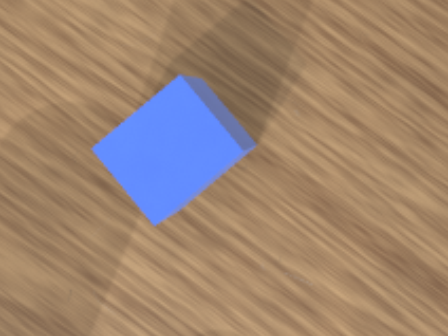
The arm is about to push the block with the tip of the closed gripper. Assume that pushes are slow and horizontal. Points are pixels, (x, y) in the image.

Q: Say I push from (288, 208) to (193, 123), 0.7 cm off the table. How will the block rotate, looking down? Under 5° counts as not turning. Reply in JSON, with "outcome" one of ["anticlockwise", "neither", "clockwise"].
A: {"outcome": "anticlockwise"}
